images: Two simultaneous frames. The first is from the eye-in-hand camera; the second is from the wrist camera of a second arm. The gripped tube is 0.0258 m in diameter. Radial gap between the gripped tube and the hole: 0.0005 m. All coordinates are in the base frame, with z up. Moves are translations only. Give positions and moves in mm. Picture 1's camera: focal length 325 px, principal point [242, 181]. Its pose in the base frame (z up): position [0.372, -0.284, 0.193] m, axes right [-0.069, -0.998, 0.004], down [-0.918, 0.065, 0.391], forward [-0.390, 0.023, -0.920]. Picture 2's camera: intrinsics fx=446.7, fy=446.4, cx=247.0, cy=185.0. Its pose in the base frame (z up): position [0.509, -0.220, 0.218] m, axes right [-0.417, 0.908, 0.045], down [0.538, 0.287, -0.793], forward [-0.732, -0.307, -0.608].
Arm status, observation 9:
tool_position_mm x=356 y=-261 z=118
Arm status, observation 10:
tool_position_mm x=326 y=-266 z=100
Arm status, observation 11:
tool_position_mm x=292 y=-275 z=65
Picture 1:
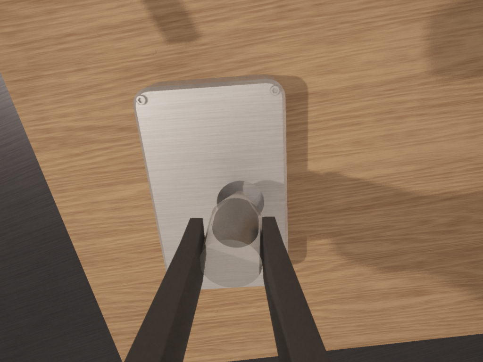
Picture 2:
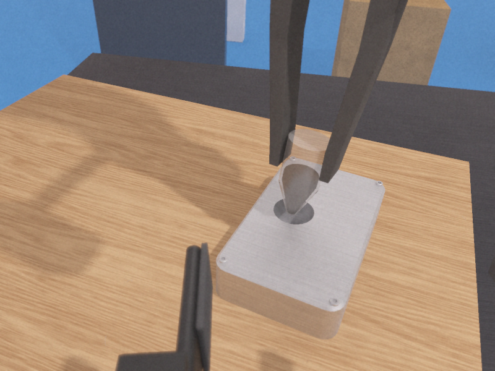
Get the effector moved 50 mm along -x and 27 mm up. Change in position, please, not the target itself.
x=-50 y=0 z=27

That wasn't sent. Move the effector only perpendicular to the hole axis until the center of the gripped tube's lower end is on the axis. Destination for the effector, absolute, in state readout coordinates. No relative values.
x=287 y=-275 z=65

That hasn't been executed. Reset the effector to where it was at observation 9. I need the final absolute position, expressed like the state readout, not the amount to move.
x=356 y=-261 z=118
